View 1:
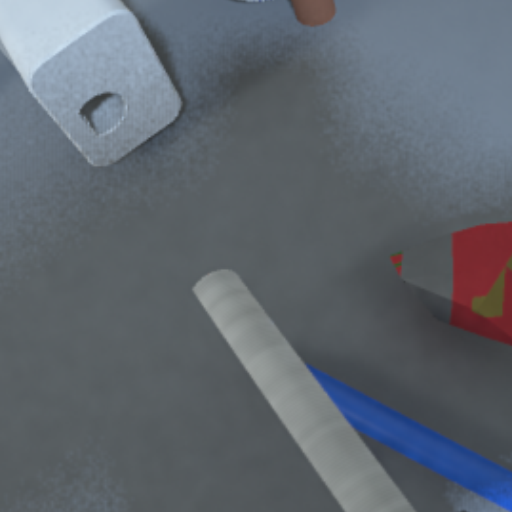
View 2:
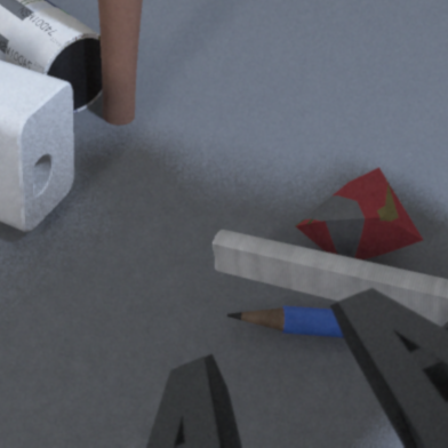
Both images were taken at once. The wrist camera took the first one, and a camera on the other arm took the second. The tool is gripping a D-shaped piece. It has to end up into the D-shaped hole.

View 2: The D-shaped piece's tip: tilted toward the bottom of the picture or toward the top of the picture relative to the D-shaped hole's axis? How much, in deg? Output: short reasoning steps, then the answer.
Tip at (218, 249)
50 mm back along its center line: (409, 294)
If it were straight, that would be at (406, 322)
The difference has a component of 27.1 px toward the top of the picture
At about 4.18 px/mm, that's 27.1 / 4.18 = 6.5 mm
Its back end leans asin(6.5 / 50) = 7° that way, so its tip points toward the bottom of the picture
Answer: Down, 7 deg
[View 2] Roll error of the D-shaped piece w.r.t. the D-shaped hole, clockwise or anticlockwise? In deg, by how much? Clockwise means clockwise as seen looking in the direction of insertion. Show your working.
Across its tip, its midline runs from (216, 233) to (220, 265)
Matched to the D-shaped hole, that would run from (216, 233) to (219, 266)
So it's rolled about 0°
Answer: 0 deg
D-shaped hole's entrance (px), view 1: (102, 115)
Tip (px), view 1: (213, 290)
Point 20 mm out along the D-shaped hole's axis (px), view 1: (135, 164)
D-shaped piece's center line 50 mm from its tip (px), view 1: (357, 491)
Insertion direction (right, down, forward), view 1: [-0.55, -0.75, 0.37]
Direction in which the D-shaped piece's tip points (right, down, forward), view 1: [-0.52, -0.68, 0.52]
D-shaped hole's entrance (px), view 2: (41, 175)
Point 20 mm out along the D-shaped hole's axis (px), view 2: (99, 197)
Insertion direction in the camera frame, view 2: [-0.86, -0.25, 0.44]
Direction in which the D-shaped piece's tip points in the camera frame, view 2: [-0.85, -0.10, 0.51]
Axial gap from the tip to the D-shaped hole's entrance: 58.1 mm
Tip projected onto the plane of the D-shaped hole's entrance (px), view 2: (38, 180)
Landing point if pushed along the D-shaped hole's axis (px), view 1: (98, 120)
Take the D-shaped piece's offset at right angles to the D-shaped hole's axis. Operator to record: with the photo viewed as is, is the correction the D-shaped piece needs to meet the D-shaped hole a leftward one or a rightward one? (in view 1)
Rightward
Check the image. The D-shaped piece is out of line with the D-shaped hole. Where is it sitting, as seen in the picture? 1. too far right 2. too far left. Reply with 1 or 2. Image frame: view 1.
2
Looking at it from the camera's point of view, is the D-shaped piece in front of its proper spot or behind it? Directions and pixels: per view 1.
behind
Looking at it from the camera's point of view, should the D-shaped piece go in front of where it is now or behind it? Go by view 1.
front
